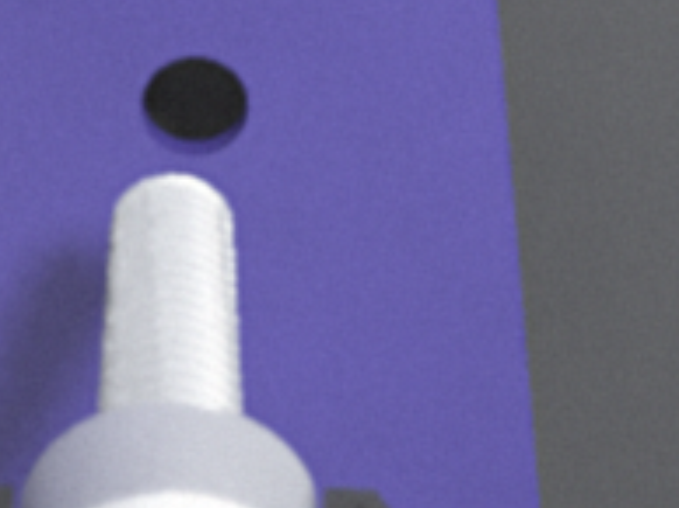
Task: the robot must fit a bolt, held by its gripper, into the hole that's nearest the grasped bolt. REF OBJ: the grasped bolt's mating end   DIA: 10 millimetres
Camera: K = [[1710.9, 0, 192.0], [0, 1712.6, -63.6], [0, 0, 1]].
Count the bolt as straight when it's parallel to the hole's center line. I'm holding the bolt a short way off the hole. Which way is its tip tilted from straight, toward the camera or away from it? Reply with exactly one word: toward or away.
toward

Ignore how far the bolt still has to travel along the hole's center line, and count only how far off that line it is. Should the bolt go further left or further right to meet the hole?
right

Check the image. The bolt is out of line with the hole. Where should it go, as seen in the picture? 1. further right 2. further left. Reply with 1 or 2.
1

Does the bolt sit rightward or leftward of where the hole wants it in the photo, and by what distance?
Leftward, 2.2 mm
